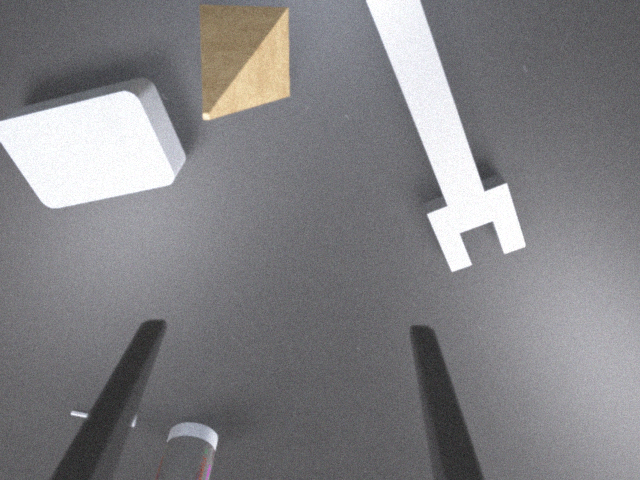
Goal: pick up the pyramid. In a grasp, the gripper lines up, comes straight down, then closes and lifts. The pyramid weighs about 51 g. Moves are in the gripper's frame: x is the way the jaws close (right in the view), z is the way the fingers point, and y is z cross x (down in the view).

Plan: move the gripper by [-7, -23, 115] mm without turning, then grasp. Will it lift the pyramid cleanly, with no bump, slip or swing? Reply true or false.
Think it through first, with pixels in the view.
Open fingertips: [217, 105] and [365, 108]
Their height above the table: 69 mm
Way in: a finger hits the pyramid at [207, 112].
Answer: false
